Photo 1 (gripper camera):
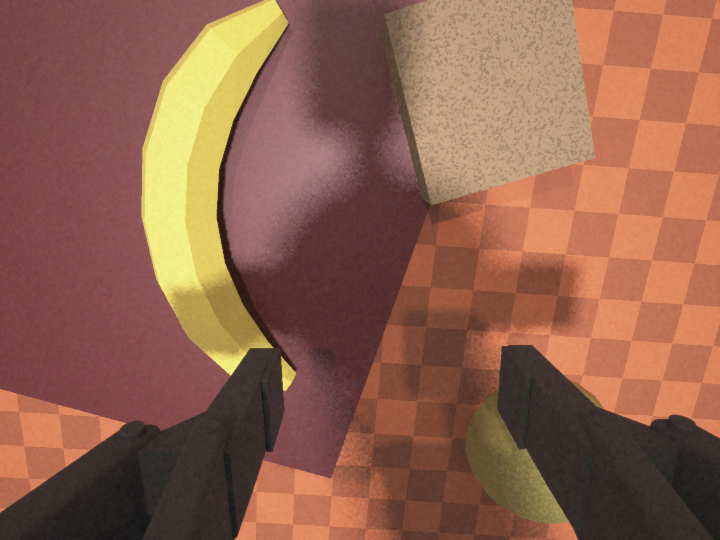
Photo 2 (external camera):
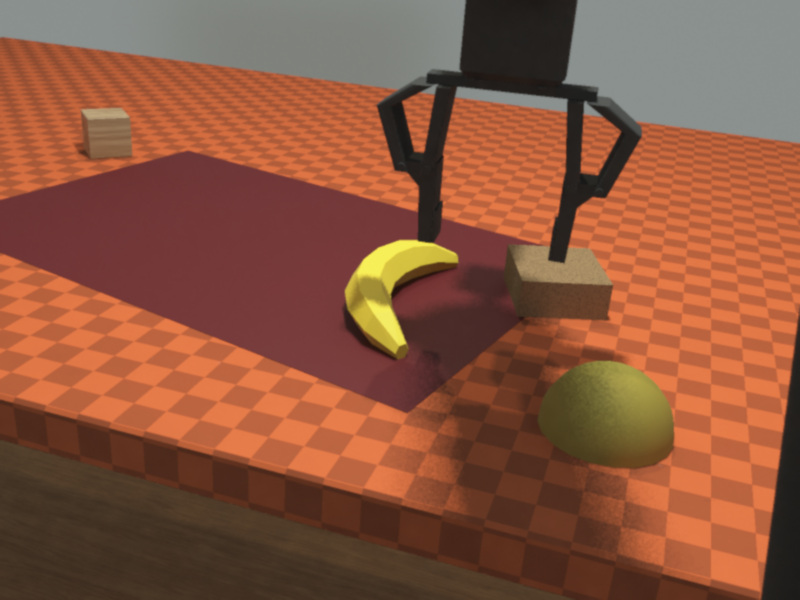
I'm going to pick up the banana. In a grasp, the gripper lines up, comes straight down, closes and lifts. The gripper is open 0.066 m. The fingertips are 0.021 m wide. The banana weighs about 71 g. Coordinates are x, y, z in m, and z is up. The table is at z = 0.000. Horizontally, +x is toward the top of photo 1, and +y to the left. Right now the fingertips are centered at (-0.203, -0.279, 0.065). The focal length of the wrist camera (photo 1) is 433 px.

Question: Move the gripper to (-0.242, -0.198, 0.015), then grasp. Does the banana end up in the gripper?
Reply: No

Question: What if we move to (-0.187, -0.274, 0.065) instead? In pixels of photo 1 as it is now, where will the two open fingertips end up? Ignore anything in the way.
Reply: (264, 331) and (486, 329)

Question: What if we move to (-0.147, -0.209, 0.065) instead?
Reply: (16, 196) and (258, 193)
